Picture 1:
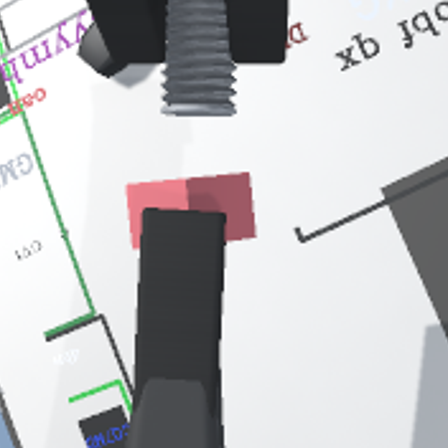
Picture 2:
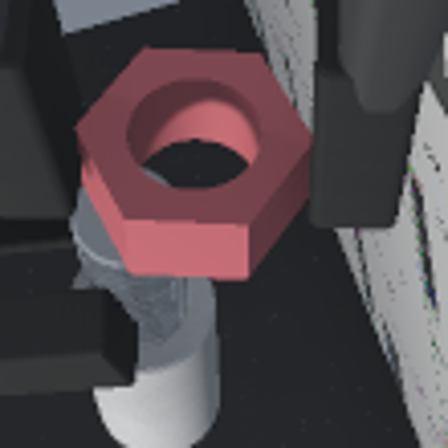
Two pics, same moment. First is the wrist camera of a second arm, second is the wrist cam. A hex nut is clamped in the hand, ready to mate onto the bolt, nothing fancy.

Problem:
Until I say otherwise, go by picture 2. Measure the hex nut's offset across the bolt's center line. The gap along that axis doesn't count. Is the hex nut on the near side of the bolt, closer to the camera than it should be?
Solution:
Yes
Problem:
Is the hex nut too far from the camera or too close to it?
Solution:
Too close to the camera, by 4.1 mm.
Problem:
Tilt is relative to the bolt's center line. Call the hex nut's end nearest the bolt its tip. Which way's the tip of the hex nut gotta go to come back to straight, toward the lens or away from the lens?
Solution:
Away
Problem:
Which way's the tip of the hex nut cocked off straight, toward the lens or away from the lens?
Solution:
Toward
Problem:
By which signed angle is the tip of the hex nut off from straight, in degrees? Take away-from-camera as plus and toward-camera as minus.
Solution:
-6°
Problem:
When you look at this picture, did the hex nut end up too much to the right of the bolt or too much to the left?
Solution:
right
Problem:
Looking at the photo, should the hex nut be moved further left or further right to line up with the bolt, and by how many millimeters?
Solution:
Further left, 9.8 mm
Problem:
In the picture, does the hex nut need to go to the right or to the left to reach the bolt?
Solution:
It needs to go to the left.
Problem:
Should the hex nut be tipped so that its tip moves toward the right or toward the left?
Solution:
Its tip should move toward the right.
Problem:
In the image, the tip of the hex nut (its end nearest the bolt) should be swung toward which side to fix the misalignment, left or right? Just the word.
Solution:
right
